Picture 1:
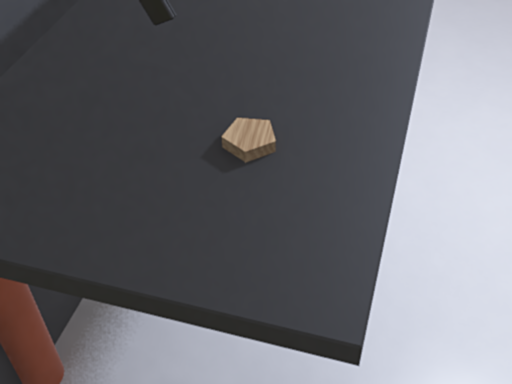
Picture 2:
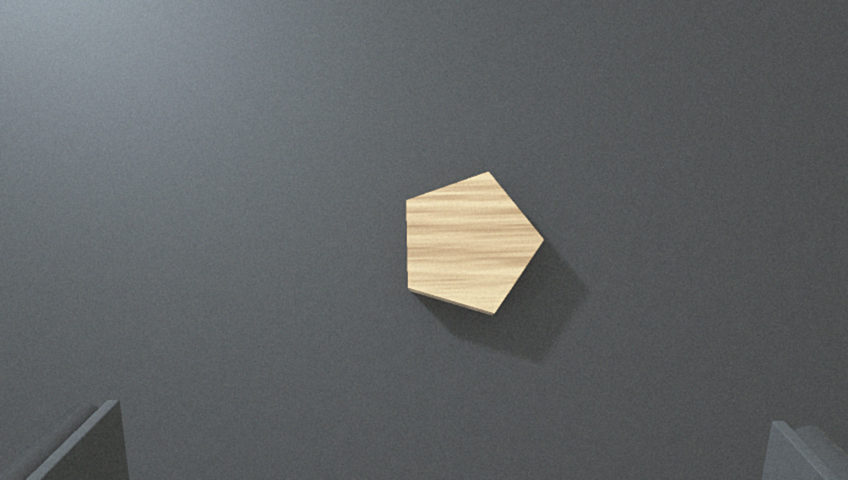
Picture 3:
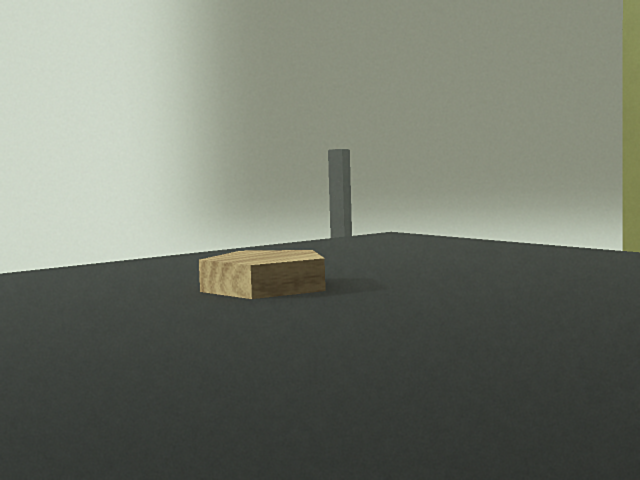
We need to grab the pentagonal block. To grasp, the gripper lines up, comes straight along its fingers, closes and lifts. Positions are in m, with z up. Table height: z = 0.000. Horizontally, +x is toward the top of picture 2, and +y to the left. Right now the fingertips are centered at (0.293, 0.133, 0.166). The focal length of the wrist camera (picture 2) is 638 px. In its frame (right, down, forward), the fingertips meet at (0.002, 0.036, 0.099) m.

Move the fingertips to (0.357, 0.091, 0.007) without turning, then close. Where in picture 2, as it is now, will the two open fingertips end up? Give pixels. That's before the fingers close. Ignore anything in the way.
(423, 237) and (659, 243)

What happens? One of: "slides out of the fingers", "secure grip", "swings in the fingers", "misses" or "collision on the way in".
collision on the way in

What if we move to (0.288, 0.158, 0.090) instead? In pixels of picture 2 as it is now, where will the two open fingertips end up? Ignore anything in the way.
(172, 431) and (529, 443)

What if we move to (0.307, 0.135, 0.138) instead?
(188, 363) and (672, 378)

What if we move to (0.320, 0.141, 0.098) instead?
(229, 312) and (593, 322)

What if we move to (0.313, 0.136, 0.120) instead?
(216, 337) and (638, 349)

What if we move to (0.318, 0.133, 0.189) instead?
(59, 285) and (830, 305)

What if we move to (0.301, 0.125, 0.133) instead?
(242, 392) and (713, 407)
